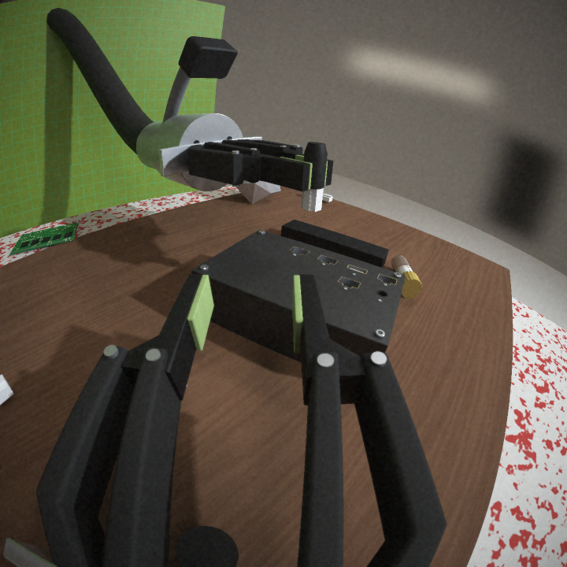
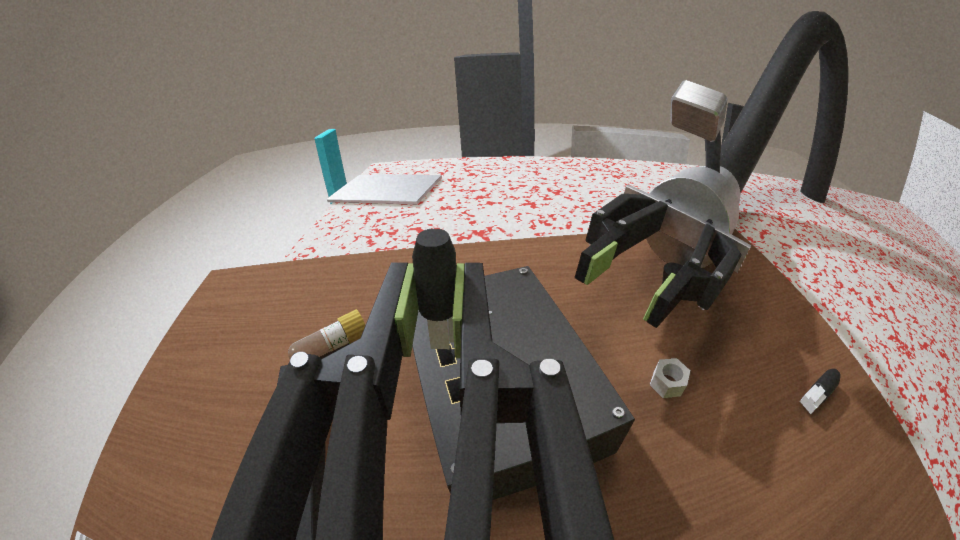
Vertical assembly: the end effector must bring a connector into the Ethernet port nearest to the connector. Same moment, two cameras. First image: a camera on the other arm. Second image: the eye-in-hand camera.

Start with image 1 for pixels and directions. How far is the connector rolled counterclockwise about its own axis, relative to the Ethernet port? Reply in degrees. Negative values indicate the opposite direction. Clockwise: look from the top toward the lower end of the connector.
-16
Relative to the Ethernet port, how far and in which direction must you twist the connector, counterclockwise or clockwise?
Twist it 16° counterclockwise.
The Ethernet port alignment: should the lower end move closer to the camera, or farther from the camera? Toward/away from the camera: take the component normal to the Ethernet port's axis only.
closer
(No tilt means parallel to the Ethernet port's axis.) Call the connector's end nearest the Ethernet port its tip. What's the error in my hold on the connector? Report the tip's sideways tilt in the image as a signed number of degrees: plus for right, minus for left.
3°
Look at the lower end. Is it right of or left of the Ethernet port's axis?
right
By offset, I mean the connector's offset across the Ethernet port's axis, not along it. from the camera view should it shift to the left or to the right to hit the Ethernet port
to the left
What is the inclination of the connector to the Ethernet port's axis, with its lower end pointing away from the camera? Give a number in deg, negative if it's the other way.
2
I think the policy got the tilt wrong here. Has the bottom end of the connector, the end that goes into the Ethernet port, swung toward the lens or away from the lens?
away
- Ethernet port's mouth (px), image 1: [299, 250]
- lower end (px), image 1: [310, 208]
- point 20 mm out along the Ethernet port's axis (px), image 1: [303, 223]
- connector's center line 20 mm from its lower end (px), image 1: [313, 178]
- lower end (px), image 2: [441, 337]
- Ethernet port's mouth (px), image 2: [456, 389]
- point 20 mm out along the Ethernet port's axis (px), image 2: [451, 360]
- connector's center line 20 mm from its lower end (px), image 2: [437, 296]
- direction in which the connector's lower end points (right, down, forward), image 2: [-0.01, 0.80, 0.60]
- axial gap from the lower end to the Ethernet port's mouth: 30.6 mm
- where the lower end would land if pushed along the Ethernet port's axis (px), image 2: [450, 386]
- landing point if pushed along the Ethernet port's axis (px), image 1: [304, 250]
